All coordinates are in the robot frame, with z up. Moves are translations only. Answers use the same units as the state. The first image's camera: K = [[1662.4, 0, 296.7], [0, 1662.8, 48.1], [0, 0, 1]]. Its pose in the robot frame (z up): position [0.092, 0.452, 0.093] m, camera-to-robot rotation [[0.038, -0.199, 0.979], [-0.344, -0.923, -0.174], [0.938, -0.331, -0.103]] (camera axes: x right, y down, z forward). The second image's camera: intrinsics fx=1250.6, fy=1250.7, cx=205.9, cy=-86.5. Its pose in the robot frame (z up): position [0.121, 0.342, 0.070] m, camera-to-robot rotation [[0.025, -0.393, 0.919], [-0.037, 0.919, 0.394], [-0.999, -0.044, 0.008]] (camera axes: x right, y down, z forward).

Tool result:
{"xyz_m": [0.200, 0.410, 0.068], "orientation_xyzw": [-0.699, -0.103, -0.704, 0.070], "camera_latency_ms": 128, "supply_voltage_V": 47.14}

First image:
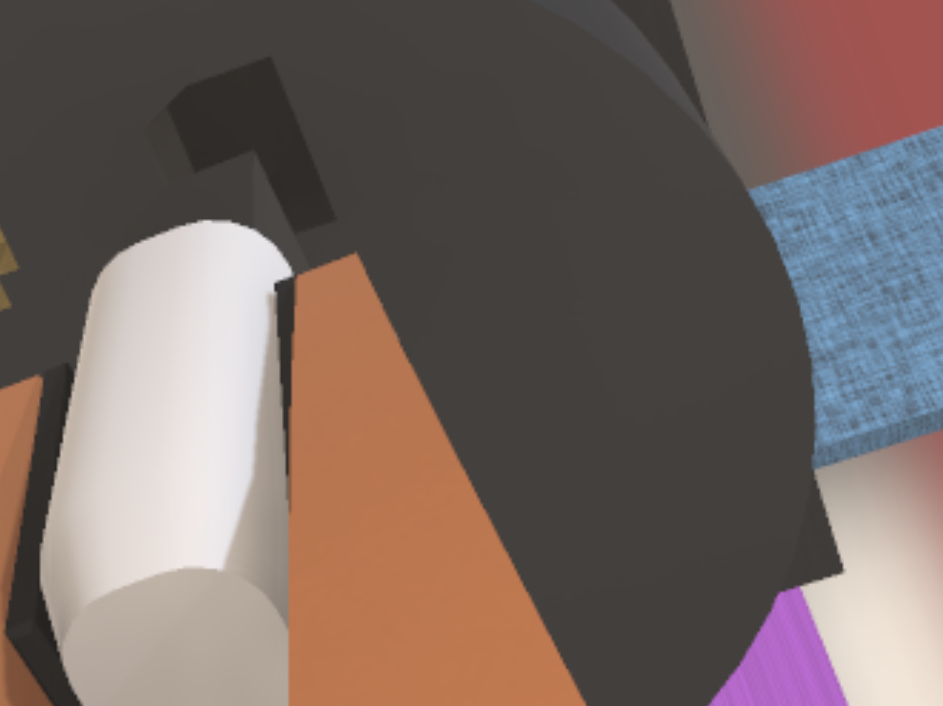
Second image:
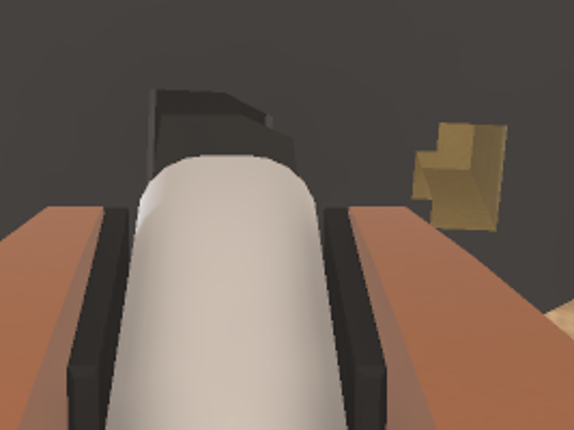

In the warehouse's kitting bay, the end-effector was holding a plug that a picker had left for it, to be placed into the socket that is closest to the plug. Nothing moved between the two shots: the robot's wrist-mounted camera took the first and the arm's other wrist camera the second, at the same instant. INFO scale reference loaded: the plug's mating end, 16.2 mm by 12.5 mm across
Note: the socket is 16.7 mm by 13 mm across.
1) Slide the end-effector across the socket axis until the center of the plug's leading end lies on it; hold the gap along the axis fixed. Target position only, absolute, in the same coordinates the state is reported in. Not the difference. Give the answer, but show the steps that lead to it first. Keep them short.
Now at [0.200, 0.410, 0.068]
Move by [0.000, 0.003, 0.002]
x: 0.200 + 0.000 = 0.200
y: 0.410 + 0.003 = 0.413
z: 0.068 + 0.002 = 0.070
Final answer: [0.200, 0.413, 0.070]
